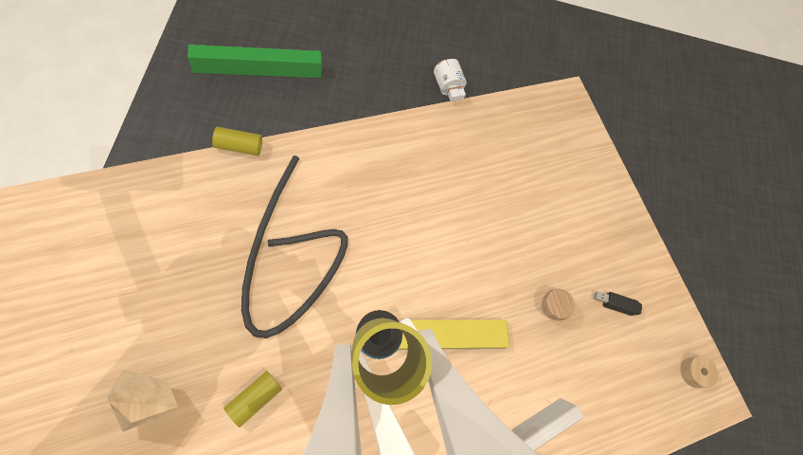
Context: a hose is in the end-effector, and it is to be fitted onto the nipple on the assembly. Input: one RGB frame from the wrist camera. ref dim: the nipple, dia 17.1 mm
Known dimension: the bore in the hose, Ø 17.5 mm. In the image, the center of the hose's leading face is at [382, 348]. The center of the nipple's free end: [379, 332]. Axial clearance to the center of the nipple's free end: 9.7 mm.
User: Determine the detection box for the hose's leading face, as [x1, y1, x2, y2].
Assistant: [352, 318, 412, 379]

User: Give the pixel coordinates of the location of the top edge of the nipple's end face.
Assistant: [379, 314]

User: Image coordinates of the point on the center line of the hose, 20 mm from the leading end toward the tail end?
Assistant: [386, 354]

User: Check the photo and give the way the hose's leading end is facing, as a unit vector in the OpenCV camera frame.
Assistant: [-0.10, 0.16, 0.98]

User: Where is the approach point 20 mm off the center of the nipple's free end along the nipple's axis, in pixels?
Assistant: [380, 330]

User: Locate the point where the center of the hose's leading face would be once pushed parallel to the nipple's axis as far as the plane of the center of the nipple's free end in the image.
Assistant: [382, 348]

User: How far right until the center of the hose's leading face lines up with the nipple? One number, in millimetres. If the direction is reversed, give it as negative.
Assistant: -1

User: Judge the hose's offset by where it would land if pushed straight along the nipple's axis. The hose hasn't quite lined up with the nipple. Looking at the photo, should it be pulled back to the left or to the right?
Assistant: It should be pulled back to the left.

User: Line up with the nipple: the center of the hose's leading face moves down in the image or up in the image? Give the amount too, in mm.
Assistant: 6 mm up

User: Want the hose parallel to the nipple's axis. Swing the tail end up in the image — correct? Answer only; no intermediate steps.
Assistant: Yes

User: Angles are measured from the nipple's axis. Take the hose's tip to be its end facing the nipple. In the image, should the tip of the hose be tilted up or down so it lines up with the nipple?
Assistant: down
